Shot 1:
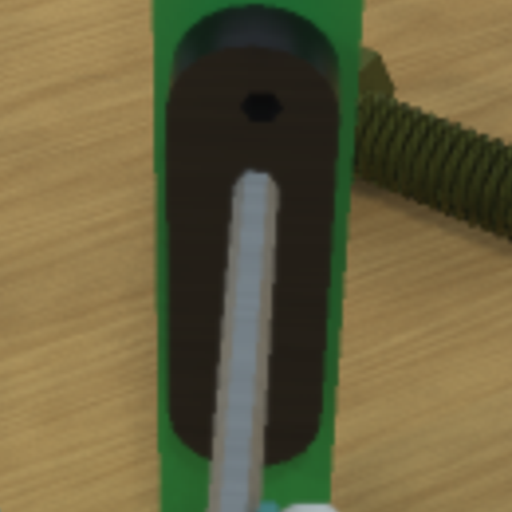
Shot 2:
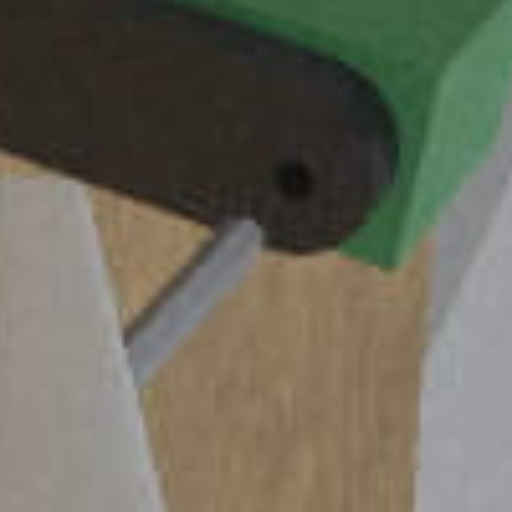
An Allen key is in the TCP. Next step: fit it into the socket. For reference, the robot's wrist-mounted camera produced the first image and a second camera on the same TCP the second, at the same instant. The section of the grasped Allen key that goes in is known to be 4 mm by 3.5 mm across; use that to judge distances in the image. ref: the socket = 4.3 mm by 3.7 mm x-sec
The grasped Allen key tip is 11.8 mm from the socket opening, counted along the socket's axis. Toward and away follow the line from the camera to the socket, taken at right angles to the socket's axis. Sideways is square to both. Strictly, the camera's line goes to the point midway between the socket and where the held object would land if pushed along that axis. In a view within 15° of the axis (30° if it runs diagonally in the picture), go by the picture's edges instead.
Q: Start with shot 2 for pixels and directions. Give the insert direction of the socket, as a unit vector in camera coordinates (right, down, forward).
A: [0.45, -0.40, 0.80]
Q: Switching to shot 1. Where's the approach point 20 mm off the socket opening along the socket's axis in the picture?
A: (252, 245)
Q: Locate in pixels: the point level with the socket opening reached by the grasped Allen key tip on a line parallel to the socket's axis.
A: (261, 106)
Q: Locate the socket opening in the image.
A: (261, 107)
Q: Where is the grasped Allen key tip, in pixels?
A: (256, 185)
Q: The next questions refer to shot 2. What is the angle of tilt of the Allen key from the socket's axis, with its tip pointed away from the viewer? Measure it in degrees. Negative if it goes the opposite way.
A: 0
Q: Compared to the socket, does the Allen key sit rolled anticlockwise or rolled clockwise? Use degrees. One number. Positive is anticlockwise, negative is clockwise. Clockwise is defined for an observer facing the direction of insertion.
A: 0
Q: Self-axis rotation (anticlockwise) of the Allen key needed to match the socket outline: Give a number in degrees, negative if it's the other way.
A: 0
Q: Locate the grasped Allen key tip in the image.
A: (244, 234)
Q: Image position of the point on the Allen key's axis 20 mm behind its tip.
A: (149, 339)
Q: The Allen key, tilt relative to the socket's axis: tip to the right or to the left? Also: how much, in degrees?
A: 0°
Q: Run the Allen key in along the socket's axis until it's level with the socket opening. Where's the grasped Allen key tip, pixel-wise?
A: (294, 180)
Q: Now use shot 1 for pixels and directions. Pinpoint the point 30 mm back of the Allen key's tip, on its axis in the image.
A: (239, 426)
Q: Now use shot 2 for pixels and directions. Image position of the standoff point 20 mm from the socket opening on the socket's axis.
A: (206, 275)
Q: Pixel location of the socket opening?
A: (294, 180)
